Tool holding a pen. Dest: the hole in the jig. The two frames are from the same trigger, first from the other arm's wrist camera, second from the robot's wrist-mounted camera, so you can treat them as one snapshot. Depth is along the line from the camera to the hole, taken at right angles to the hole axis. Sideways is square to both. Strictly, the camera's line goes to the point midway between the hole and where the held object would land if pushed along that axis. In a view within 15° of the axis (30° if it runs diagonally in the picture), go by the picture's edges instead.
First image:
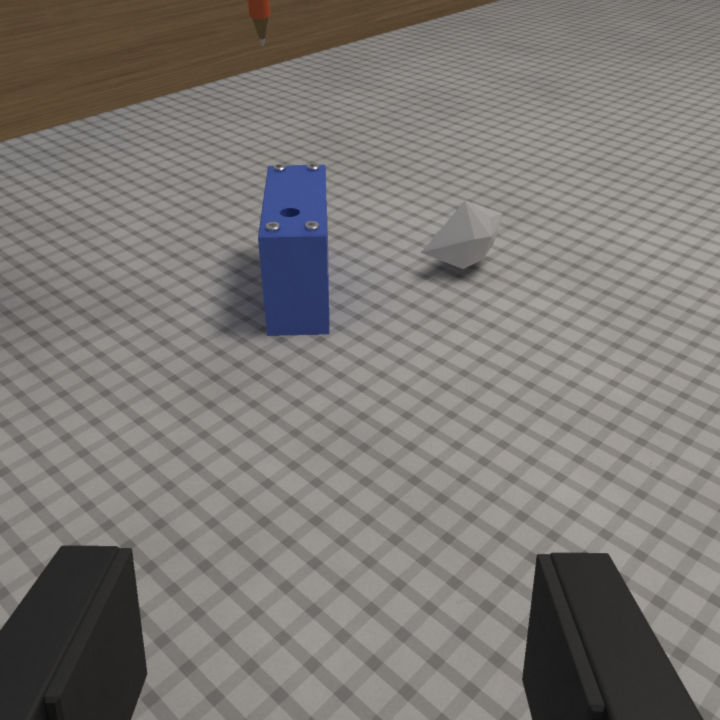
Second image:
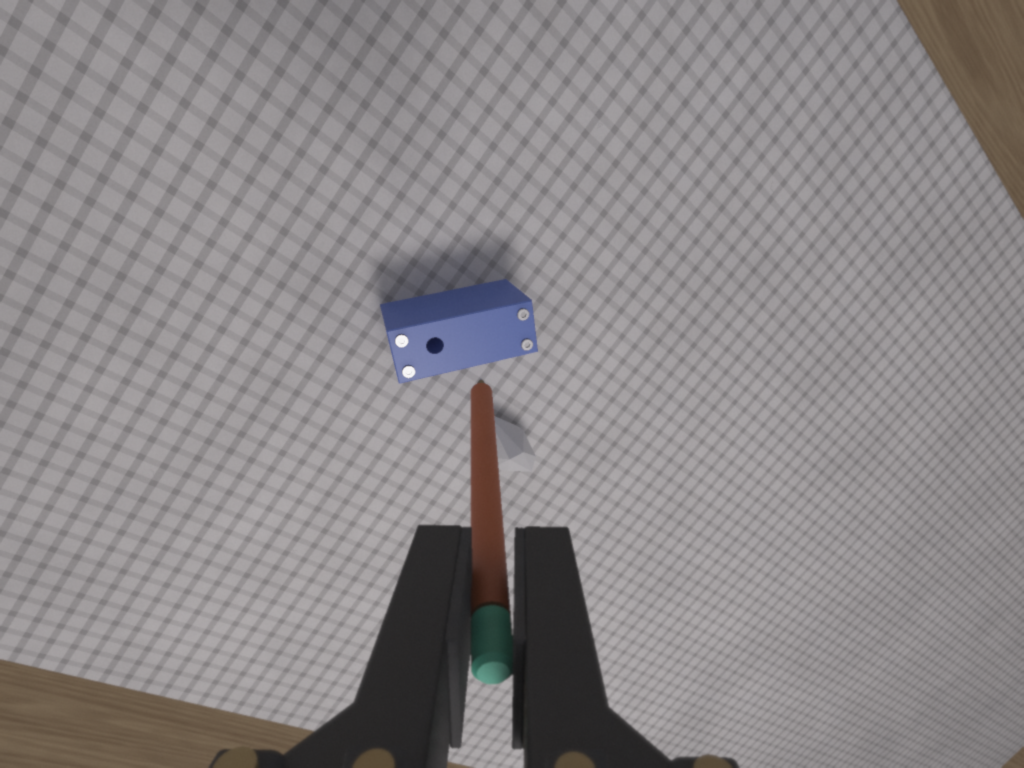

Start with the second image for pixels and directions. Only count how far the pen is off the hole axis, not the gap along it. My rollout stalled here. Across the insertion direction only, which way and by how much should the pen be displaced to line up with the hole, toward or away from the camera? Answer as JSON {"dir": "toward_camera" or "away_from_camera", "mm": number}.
{"dir": "away_from_camera", "mm": 4}
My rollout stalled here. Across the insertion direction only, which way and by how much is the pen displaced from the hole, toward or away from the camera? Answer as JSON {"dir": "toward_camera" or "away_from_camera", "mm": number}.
{"dir": "toward_camera", "mm": 4}
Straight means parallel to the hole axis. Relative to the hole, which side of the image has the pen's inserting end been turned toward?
Right
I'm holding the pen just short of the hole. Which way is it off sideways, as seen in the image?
Right.
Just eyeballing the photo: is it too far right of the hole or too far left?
It's too far right.
